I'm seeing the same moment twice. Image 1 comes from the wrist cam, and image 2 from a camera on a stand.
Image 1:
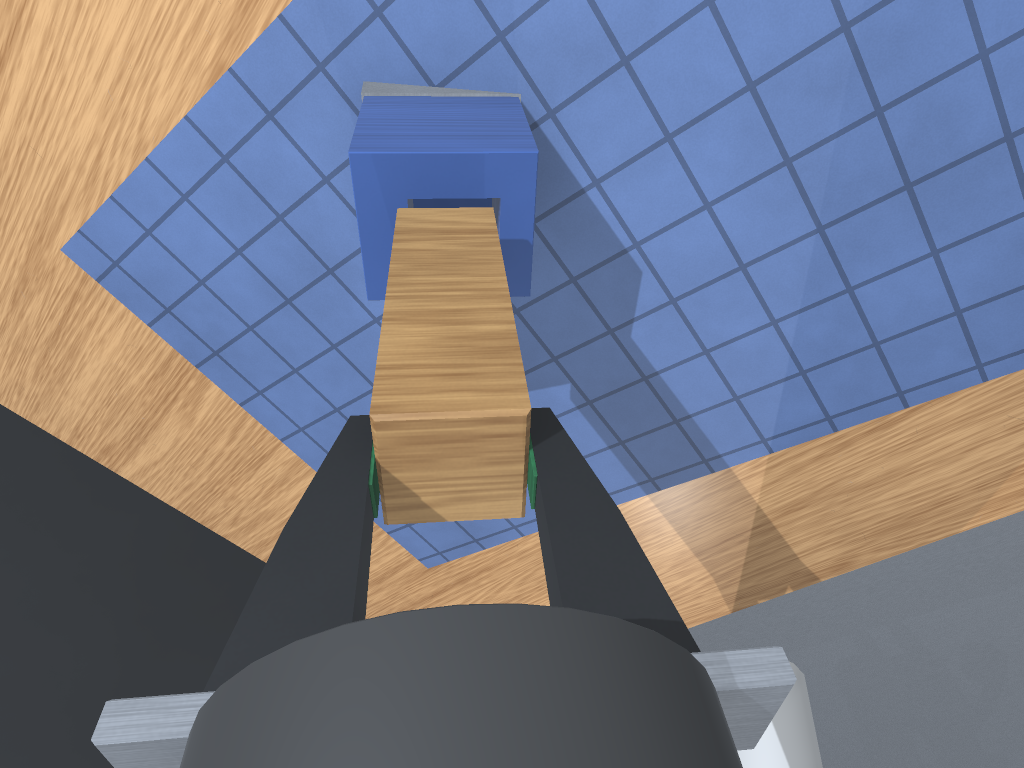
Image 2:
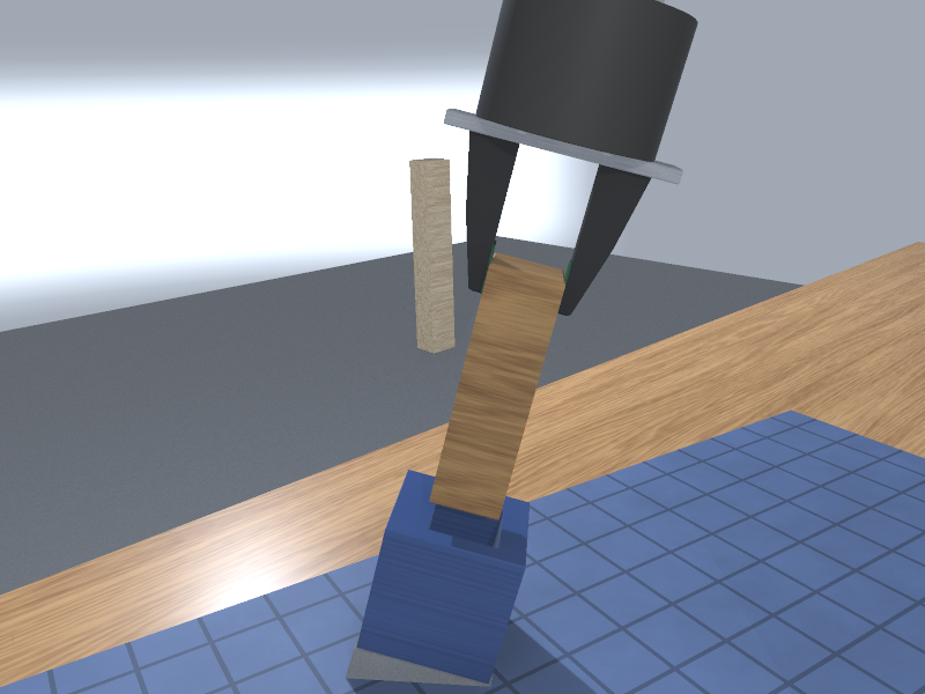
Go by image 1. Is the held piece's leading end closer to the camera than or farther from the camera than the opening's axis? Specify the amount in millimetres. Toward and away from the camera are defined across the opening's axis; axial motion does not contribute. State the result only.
closer, 2 mm
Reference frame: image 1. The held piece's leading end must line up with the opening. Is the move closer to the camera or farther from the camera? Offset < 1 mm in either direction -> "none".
farther
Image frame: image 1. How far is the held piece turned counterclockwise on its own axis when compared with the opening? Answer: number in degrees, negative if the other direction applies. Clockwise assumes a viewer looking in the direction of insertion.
0.0
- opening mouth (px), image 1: [455, 241]
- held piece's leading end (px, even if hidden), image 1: [447, 250]
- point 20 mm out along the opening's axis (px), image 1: [457, 267]
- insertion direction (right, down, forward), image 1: [-0.10, -0.63, 0.77]
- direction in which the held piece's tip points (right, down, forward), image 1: [-0.09, -0.59, 0.80]
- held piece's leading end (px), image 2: [466, 496]
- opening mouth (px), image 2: [467, 520]
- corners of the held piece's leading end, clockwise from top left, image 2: [439, 474], [500, 490], [496, 520], [431, 502]
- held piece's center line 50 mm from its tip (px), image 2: [492, 400]
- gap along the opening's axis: 11 mm
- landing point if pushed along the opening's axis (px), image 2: [461, 516]
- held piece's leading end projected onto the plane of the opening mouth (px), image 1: [446, 236]
